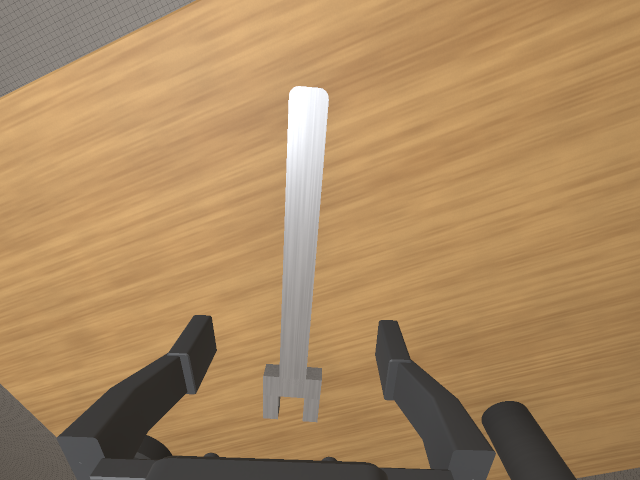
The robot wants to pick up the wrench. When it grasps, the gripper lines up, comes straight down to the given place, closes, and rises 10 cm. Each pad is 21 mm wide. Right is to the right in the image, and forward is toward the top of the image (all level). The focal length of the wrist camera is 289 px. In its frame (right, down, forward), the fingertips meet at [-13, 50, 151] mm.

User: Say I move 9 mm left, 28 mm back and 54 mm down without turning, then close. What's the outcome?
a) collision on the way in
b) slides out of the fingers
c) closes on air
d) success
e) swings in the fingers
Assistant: c

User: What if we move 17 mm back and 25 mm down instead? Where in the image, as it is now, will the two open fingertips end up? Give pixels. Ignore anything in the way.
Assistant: [232, 328] and [368, 332]

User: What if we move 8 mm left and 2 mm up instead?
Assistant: [197, 336] and [361, 340]

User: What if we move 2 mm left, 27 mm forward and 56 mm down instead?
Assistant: [236, 244] and [363, 247]

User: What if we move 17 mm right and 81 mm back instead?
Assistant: [259, 436] and [394, 441]
